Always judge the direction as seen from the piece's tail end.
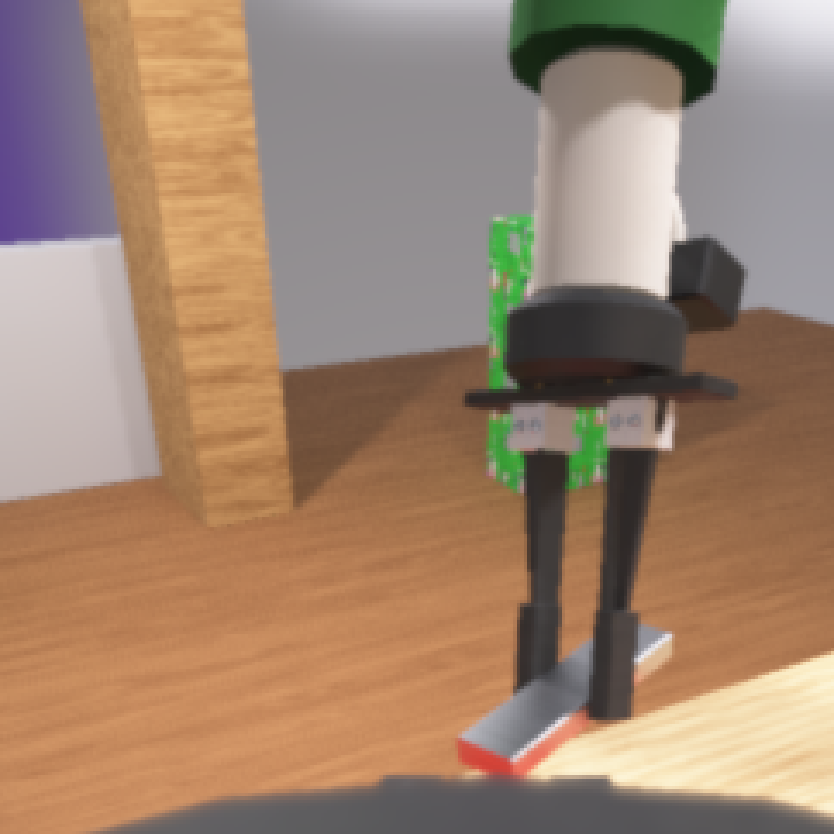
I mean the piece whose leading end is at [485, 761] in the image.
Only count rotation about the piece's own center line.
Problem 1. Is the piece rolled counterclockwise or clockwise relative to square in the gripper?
counterclockwise
